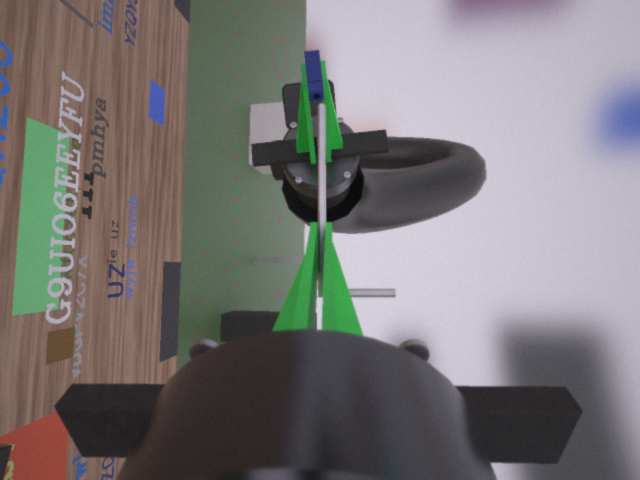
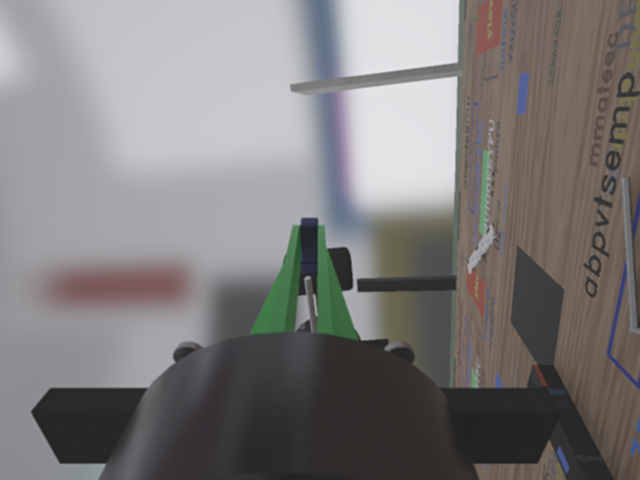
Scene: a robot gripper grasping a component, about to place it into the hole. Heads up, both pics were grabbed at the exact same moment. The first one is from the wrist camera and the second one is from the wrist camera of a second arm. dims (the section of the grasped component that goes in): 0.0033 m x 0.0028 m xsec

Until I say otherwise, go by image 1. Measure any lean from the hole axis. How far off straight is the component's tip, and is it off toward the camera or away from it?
5°, toward the camera
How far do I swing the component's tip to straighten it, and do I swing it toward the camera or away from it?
5°, away from the camera
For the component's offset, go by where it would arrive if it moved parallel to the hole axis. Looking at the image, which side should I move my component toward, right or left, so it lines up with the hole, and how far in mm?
Left, 1.8 mm
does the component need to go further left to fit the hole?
yes
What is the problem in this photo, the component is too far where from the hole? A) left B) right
B
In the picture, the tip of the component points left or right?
right
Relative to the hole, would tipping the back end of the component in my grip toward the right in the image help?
Yes
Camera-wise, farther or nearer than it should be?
Nearer
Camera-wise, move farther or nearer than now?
Farther
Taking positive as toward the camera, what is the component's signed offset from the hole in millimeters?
+8.4 mm
